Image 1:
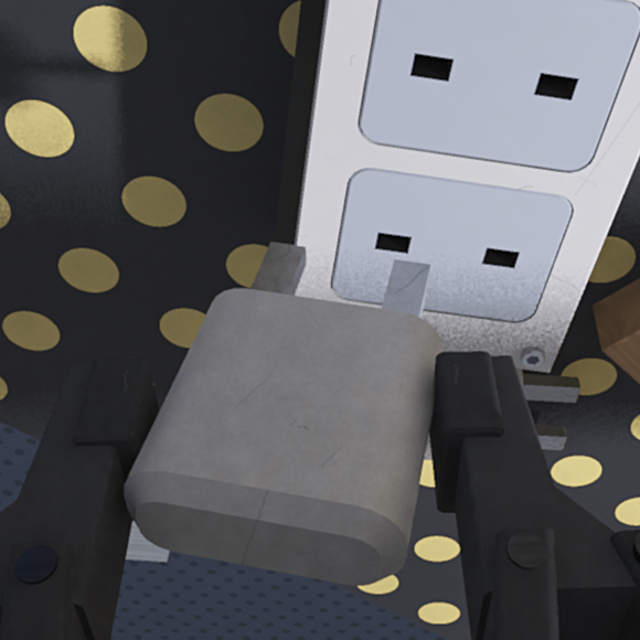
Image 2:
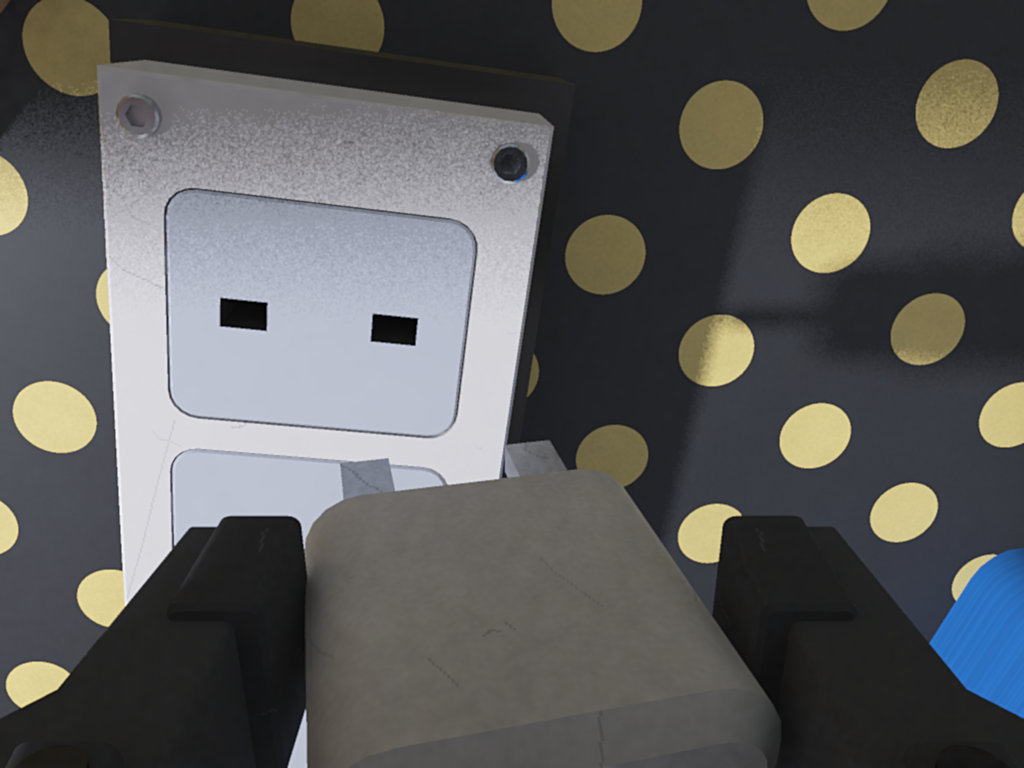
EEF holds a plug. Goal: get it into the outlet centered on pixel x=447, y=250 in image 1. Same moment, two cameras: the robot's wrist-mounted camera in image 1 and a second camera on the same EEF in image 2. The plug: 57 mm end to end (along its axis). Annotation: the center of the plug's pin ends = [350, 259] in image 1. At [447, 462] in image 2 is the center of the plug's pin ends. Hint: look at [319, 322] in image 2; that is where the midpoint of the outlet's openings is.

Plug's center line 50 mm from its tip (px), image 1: [271, 501]
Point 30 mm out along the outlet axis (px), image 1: [451, 363]
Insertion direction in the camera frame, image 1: [0.03, -0.63, 0.78]
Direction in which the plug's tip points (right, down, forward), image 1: [0.19, -0.60, 0.77]
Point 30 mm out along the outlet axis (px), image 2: [284, 406]
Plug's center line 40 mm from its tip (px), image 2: [516, 670]
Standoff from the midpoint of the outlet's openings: 19.3 mm
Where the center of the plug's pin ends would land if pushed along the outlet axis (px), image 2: [446, 403]
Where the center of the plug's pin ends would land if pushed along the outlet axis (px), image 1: [356, 192]
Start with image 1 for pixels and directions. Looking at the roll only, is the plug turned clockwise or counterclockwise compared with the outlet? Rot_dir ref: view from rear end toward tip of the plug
Counterclockwise
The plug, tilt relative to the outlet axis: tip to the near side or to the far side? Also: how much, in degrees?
Far side, 1.1 degrees
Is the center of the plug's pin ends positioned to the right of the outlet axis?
No
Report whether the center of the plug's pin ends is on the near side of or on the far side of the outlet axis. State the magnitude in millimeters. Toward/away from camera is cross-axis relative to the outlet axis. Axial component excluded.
Near side, 14.3 mm
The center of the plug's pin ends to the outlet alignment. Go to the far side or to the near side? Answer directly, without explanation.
Far side
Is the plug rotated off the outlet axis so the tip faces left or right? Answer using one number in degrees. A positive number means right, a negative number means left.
8.9
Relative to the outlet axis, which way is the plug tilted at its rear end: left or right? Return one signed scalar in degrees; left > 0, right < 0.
8.9
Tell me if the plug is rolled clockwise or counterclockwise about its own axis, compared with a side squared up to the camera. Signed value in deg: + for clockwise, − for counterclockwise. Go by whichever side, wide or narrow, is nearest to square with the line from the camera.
-13.5
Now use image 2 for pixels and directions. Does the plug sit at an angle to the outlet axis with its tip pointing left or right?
Left
